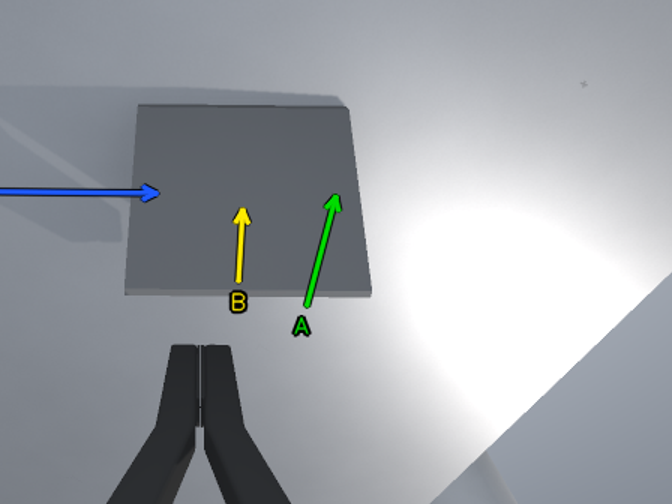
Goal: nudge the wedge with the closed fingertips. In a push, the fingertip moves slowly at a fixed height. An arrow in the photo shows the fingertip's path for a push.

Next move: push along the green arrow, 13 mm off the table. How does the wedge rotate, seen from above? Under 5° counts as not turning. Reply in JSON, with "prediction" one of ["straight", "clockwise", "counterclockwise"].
{"prediction": "counterclockwise"}

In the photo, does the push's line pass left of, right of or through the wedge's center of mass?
Right of it

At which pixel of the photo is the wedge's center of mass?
(242, 199)

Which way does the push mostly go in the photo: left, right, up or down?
up

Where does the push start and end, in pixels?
From (306, 305) to (335, 196)
